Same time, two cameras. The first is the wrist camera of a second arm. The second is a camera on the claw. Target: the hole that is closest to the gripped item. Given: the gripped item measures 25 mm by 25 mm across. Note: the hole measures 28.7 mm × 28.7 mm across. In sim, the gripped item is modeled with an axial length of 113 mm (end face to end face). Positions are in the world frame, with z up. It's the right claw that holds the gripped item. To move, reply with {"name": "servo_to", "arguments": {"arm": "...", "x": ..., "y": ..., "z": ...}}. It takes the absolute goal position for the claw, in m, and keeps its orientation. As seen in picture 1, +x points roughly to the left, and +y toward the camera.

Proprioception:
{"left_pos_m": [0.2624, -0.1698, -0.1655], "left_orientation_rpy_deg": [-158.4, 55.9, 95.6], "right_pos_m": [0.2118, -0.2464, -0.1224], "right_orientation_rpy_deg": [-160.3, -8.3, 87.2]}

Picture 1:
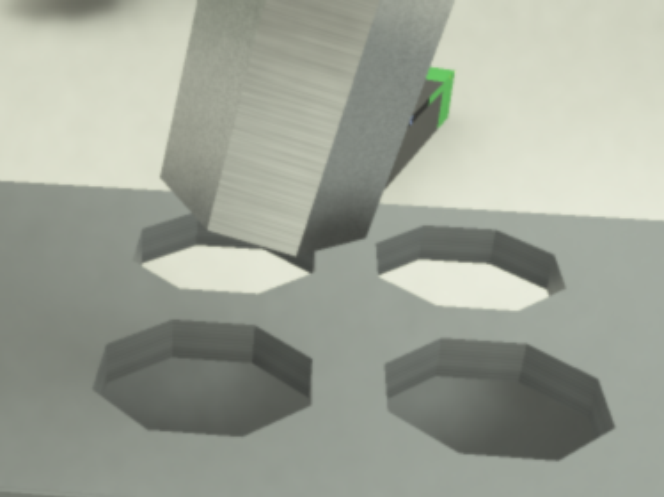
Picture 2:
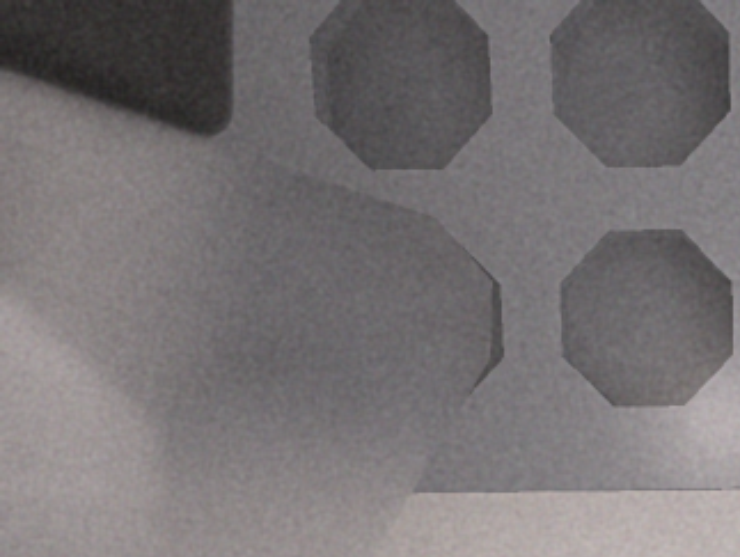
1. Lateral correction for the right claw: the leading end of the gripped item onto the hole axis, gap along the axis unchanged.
{"name": "servo_to", "arguments": {"arm": "right", "x": 0.2188, "y": -0.2484, "z": -0.1224}}
